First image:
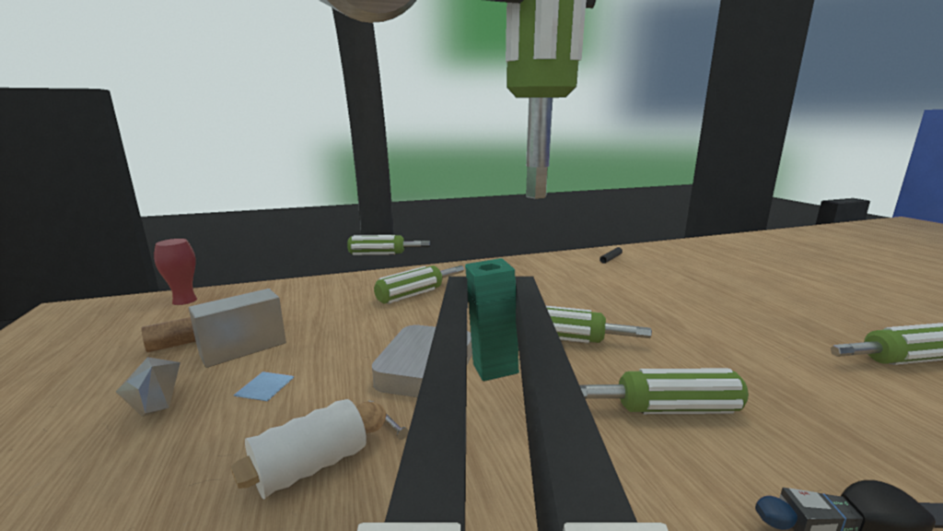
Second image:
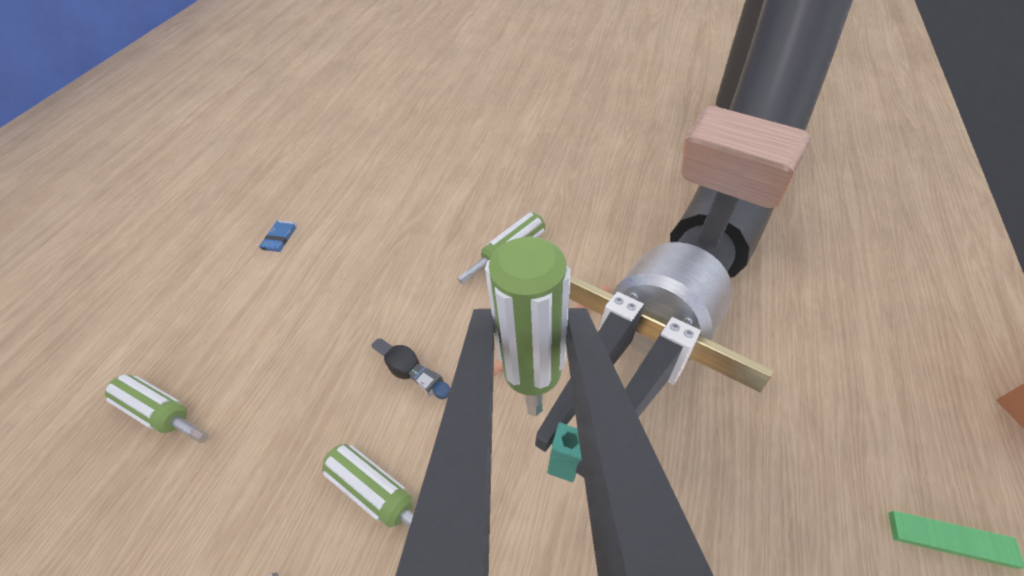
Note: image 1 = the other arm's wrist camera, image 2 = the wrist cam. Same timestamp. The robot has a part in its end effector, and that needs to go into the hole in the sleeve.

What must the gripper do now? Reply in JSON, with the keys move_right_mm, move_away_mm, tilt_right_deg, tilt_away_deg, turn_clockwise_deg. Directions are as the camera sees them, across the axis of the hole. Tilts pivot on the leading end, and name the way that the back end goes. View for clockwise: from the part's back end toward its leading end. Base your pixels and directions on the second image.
{"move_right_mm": 17.4, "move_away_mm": -2.3, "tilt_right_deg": 3, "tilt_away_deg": -2, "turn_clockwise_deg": 1}
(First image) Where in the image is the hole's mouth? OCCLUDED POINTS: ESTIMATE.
x=489, y=265
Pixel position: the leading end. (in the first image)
x=536, y=196
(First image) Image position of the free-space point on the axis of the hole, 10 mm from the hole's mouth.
x=487, y=237
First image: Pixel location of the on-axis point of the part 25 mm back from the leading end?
x=539, y=116
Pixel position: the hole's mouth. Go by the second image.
x=570, y=439
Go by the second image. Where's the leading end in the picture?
x=534, y=409
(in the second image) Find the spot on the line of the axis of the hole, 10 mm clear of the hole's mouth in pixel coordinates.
x=572, y=432
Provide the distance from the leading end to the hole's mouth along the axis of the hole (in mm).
21.4
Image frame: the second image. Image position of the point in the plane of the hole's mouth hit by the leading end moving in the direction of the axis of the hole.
x=532, y=427
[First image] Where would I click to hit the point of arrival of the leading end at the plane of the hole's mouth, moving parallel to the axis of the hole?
x=537, y=258
